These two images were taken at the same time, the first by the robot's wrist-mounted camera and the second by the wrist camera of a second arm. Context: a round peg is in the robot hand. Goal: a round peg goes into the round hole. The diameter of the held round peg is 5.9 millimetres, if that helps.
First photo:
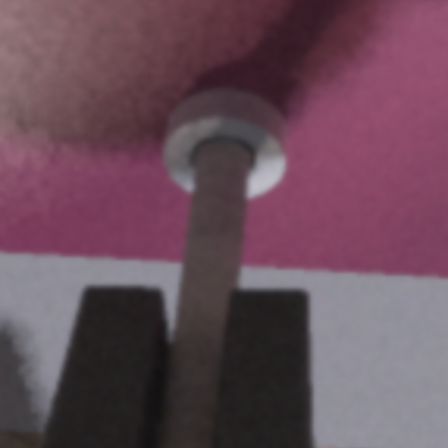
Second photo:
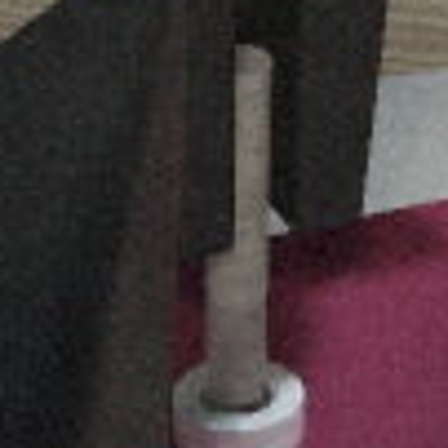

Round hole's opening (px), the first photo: (224,160)
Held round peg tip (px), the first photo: (223,158)
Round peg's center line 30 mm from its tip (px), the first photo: (192,434)
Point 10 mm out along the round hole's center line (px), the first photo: (214,236)
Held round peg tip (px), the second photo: (235,386)
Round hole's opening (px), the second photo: (237,393)
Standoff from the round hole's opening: 0.4 mm
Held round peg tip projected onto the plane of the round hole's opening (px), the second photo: (235,390)
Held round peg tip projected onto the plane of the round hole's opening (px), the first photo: (224,155)
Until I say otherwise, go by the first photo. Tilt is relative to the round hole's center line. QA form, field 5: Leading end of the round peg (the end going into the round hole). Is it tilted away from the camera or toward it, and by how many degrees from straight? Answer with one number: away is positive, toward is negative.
-5°
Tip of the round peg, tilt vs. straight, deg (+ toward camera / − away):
5°
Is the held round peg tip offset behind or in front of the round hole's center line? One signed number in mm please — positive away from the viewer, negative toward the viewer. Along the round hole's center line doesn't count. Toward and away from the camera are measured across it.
-0.7
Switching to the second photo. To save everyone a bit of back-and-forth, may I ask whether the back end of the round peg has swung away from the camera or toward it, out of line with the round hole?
Toward
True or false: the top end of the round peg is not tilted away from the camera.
True
